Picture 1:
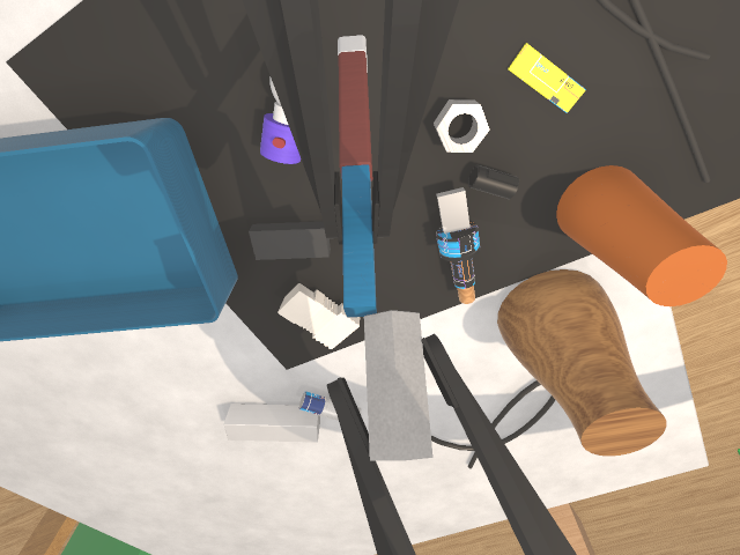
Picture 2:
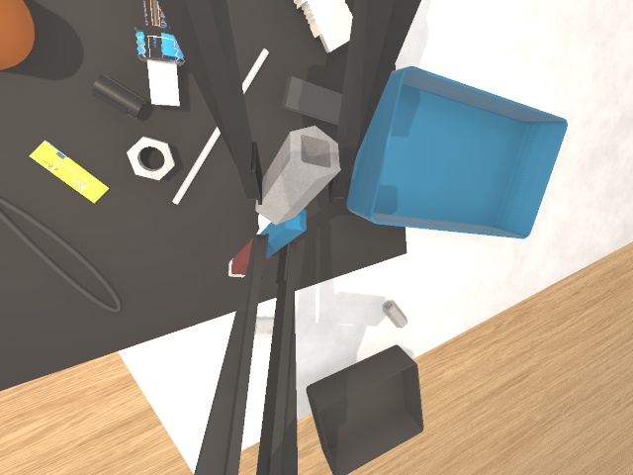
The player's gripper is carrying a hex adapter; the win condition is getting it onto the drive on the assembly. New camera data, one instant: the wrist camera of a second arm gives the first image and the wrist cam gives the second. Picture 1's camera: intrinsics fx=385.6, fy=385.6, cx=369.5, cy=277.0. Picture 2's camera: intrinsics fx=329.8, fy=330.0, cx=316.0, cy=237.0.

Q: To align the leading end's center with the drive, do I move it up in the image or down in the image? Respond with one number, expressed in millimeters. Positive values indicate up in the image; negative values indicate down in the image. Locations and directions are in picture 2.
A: -4.9

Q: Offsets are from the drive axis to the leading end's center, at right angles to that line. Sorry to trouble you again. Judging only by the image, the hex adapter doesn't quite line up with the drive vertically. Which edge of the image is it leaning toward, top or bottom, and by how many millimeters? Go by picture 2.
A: Top, 4.9 mm

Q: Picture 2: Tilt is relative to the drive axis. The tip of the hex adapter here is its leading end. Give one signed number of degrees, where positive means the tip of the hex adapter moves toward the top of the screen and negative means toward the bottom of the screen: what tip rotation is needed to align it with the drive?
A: 3

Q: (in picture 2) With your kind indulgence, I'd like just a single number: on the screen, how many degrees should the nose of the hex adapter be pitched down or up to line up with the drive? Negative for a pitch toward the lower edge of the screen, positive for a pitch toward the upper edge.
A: +3°
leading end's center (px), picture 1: [391, 318]
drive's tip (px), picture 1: [360, 312]
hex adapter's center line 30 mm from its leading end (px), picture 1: [398, 420]
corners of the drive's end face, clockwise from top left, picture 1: [343, 307], [375, 306], [377, 316], [346, 317]
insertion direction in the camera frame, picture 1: [-0.04, -0.92, 0.40]
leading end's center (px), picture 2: [275, 203]
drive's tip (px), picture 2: [295, 218]
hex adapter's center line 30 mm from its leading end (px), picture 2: [303, 167]
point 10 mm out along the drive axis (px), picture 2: [305, 210]
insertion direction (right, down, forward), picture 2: [-0.42, 0.26, 0.87]
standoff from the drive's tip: 0.8 mm
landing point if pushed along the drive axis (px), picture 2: [275, 204]
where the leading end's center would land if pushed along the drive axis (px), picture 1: [391, 315]

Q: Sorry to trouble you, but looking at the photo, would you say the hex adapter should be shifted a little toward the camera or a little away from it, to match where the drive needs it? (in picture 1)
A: toward

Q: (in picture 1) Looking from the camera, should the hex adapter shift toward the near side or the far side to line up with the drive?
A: Near side
